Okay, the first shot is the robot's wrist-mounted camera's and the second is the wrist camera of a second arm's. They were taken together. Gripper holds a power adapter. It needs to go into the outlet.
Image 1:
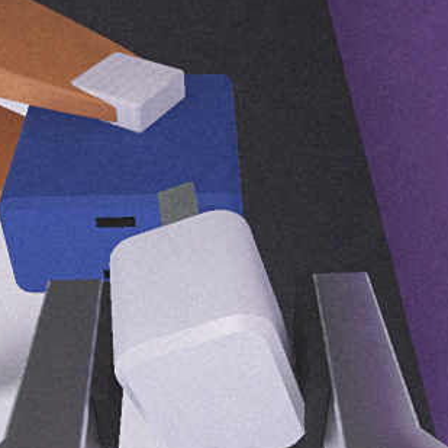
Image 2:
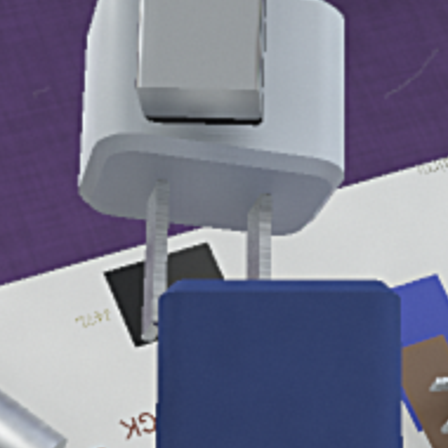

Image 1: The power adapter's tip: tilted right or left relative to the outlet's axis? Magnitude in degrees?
6.2° left
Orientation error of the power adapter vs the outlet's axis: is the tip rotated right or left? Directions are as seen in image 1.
Left
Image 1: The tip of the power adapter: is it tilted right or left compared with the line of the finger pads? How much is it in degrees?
6.2° left
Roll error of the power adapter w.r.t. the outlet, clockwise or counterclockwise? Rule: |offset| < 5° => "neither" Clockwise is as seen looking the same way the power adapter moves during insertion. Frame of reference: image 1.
Counterclockwise
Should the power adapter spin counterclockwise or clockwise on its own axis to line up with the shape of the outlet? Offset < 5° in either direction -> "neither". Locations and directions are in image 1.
Clockwise
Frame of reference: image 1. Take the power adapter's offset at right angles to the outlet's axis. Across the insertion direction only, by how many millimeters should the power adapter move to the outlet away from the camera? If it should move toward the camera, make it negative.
+10.3 mm
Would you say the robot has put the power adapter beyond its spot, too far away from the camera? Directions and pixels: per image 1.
No
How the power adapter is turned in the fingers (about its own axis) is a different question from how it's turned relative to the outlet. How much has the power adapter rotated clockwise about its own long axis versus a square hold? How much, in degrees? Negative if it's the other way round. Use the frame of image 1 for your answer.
-16.5
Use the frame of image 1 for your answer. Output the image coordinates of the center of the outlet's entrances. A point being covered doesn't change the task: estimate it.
(119, 248)
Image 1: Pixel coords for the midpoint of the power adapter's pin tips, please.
(187, 215)
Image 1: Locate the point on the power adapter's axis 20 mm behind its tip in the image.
(200, 293)
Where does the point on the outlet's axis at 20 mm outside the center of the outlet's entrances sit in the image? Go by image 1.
(110, 326)
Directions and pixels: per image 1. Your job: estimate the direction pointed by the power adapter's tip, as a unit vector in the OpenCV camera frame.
[-0.14, -0.67, 0.73]
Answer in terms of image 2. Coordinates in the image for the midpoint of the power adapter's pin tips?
(205, 339)
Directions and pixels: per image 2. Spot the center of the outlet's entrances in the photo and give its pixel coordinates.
(278, 327)
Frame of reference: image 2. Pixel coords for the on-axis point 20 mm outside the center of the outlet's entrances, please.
(278, 154)
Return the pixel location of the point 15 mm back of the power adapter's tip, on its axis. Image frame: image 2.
(208, 223)
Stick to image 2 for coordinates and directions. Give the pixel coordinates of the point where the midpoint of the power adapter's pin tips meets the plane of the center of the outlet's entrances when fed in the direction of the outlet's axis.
(205, 353)
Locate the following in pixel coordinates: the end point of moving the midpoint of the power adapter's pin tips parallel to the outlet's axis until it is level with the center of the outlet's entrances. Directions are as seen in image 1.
(187, 209)
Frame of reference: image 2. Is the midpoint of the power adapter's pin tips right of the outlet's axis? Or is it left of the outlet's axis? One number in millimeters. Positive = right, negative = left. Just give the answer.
-8.3
